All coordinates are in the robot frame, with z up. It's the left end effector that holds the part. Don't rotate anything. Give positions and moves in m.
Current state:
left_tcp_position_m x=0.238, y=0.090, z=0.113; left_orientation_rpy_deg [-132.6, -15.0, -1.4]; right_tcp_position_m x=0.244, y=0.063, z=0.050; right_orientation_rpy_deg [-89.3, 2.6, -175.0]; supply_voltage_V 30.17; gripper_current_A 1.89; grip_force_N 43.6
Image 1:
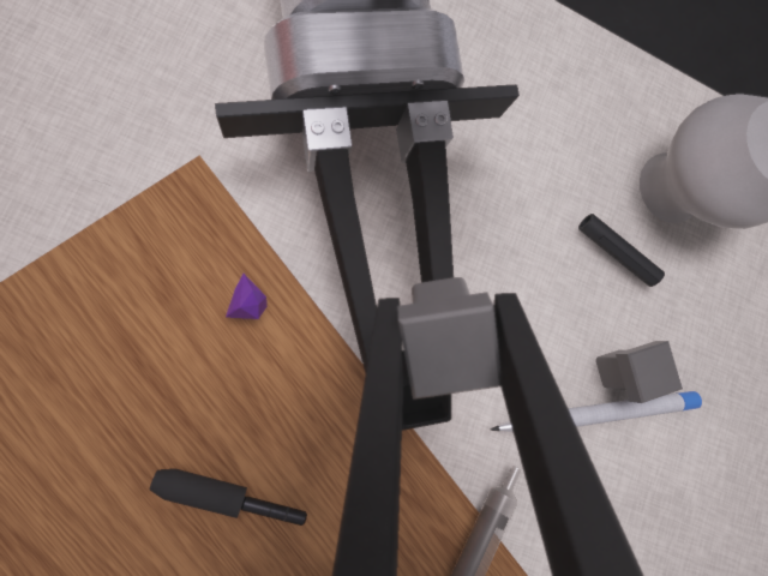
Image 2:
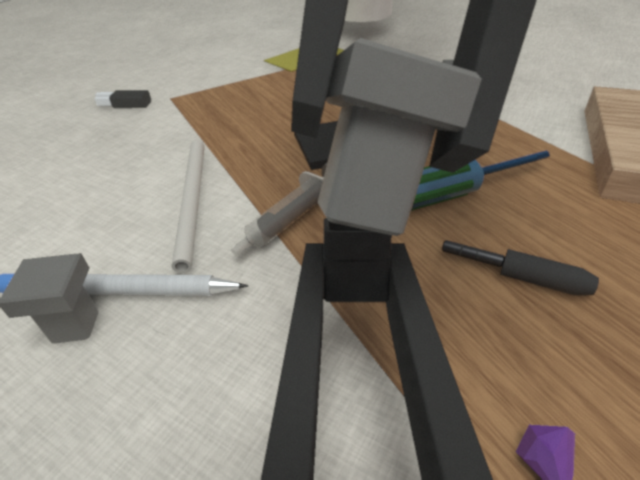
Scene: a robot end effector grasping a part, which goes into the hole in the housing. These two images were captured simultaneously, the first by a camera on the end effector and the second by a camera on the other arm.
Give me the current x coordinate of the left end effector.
0.238 m
